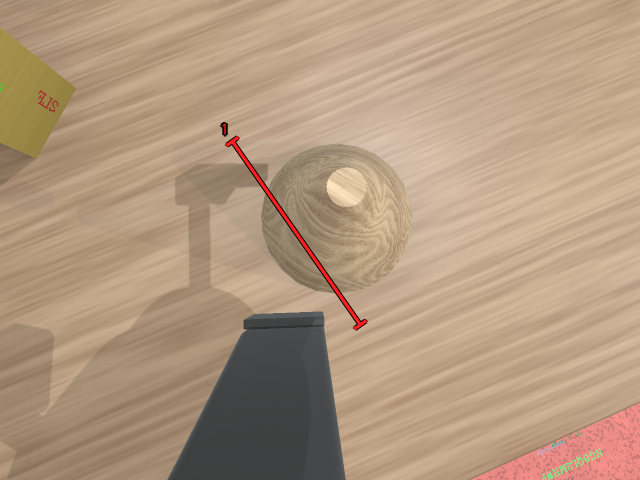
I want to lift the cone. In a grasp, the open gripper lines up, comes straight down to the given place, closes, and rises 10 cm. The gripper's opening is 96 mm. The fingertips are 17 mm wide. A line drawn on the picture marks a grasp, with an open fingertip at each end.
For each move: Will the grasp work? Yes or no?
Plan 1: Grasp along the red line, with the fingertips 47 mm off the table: No
